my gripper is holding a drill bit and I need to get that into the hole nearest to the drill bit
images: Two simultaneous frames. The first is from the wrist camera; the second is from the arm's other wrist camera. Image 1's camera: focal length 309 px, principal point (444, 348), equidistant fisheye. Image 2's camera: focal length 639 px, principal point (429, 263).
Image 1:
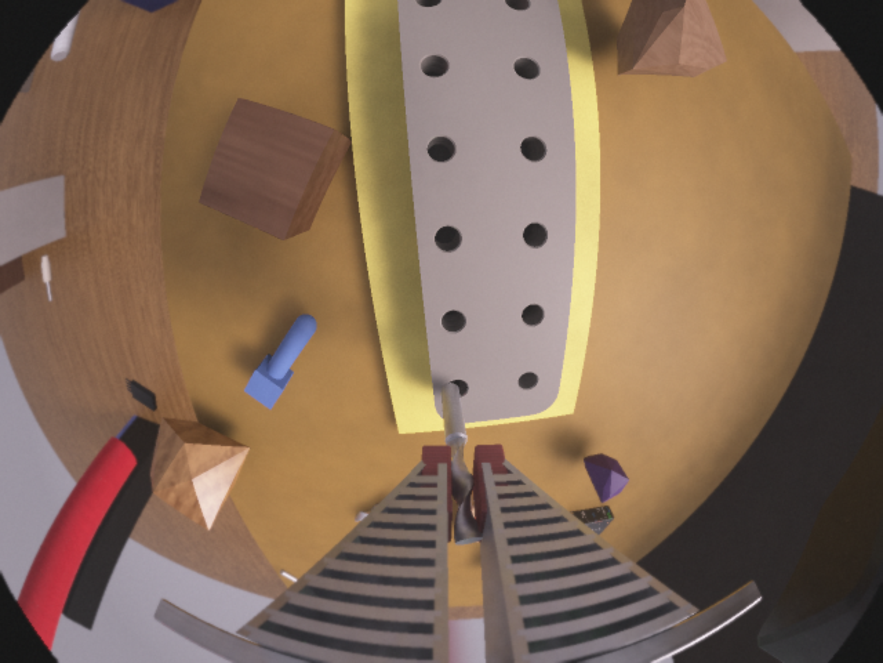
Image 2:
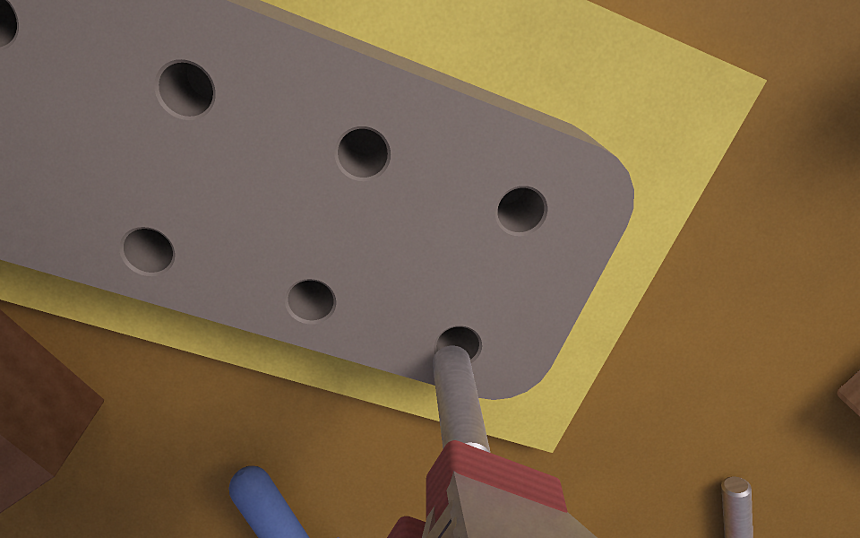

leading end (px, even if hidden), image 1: (449, 389)
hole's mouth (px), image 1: (457, 388)
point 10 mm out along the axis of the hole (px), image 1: (459, 404)
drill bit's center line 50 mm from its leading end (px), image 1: (462, 492)
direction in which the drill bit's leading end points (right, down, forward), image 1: [-0.06, -0.48, 0.88]
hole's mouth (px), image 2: (458, 346)
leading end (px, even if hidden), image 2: (450, 359)
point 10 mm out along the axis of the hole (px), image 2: (463, 376)
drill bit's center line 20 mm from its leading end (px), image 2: (462, 424)
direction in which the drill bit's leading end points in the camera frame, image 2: [-0.06, -0.41, 0.91]
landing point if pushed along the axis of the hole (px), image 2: (450, 359)
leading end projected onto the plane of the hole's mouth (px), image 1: (449, 389)

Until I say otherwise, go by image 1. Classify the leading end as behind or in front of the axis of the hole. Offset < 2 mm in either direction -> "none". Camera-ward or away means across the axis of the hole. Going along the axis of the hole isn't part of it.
none

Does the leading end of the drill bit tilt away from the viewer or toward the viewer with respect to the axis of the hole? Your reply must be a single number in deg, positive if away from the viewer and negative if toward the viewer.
0

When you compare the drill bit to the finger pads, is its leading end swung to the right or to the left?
left
